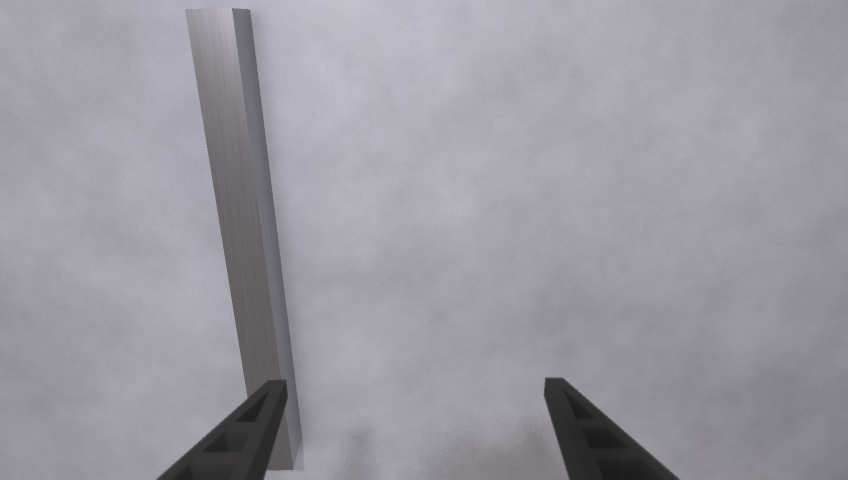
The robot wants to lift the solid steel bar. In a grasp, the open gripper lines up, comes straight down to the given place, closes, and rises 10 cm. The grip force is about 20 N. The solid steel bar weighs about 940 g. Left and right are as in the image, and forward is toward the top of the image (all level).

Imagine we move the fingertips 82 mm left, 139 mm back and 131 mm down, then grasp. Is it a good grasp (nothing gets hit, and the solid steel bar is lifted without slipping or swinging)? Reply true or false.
false

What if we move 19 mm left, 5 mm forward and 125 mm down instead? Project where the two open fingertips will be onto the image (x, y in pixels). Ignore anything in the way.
(302, 220) and (449, 219)

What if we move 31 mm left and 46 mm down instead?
(224, 309) and (426, 307)

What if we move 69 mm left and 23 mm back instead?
(51, 459) and (298, 456)

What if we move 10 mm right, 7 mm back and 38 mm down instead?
(342, 336) and (548, 335)

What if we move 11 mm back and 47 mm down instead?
(318, 333) and (513, 332)
